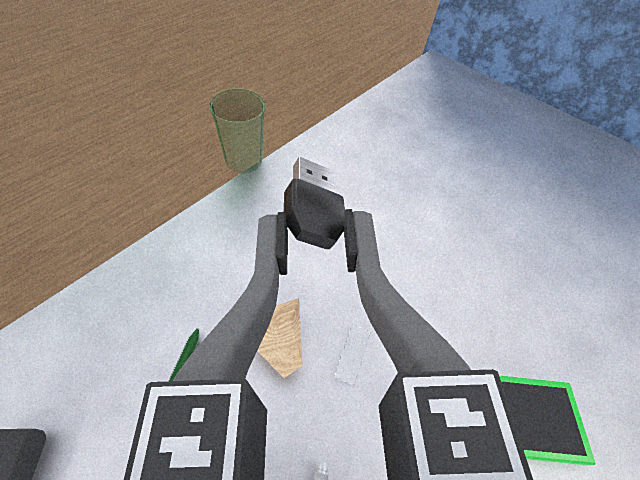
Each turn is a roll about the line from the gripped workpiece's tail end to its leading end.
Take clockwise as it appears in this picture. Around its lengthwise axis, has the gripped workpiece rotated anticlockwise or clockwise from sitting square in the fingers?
Clockwise
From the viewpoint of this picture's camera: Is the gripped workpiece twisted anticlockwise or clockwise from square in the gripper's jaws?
Clockwise
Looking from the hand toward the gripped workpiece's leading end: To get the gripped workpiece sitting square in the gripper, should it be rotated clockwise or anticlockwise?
Anticlockwise
